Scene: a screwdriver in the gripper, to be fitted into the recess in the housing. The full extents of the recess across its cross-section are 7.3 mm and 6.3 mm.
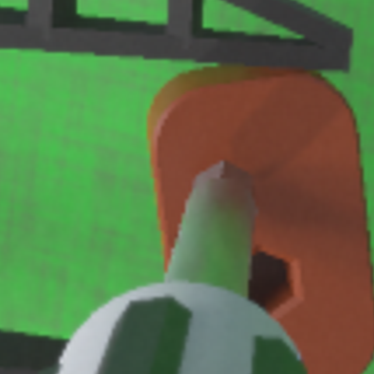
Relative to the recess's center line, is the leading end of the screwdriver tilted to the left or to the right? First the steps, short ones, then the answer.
Leading end at (225, 191)
50 mm back along its center line: (199, 322)
If it were straight, that would be at (275, 313)
The difference has a component of 75.5 px to the left
At about 12.91 px/mm, that's 75.5 / 12.91 = 5.8 mm
Its rear end leans asin(5.8 / 50) = 7° that way, so its leading end points to the right
Final answer: Right

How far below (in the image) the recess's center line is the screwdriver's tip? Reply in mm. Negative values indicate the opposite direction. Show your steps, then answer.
Leading end at (225, 191), recess at (264, 284)
Gap along the axis ≈ 2.4 mm
Pushed straight in, it lands at (223, 187)
Its miss has a component of 98.8 px toward the top of the picture
Scale that way ≈ 9.14 px/mm
Offset = 98.8 / 9.14 = 10.8 mm
Final answer: -10.8

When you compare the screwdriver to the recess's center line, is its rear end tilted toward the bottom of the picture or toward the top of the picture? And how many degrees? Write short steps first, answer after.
Leading end at (225, 191)
50 mm back along its center line: (199, 322)
If it were straight, that would be at (275, 313)
The difference has a component of 7.0 px toward the bottom of the picture
At about 12.52 px/mm, that's 7.0 / 12.52 = 0.6 mm
Its rear end leans asin(0.6 / 50) = 1° that way, so its leading end points toward the top of the picture
Final answer: Down, 1°

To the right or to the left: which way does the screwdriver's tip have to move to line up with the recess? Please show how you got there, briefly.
Leading end at (225, 191), recess at (264, 284)
Gap along the axis ≈ 2.4 mm
Pushed straight in, it lands at (223, 187)
Its miss has a component of 40.3 px to the left
Scale that way ≈ 9.33 px/mm
Offset = 40.3 / 9.33 = 4.3 mm
Final answer: Right

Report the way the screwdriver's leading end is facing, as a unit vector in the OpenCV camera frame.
[0.00, -0.21, 0.98]

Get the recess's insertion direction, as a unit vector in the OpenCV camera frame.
[-0.12, -0.20, 0.97]

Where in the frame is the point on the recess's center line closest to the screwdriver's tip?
(266, 290)

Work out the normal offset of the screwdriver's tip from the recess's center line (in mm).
11.7 mm
